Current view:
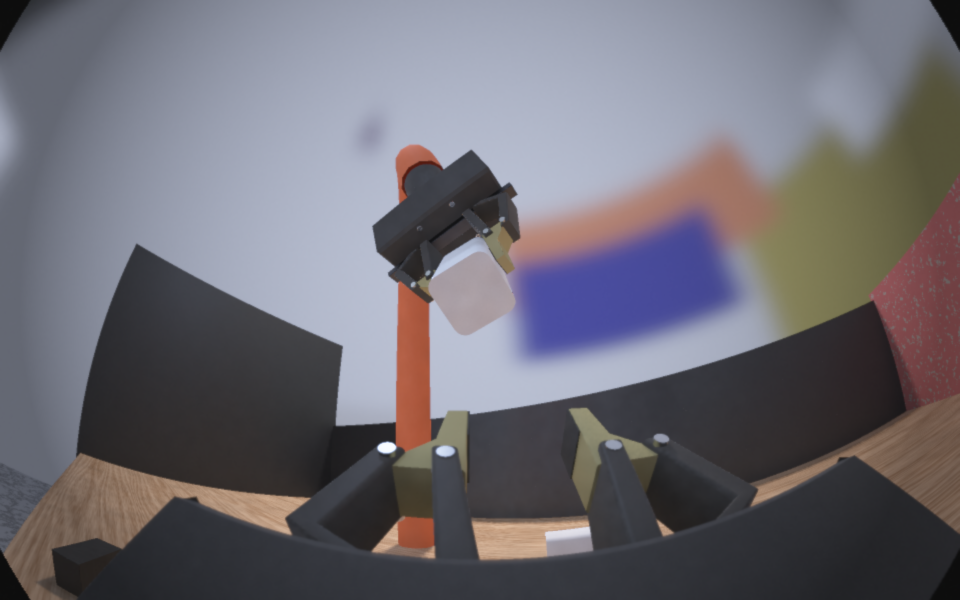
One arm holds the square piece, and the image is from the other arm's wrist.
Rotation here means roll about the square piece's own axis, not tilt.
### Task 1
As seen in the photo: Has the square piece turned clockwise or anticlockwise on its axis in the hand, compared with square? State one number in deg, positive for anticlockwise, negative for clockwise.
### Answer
-4
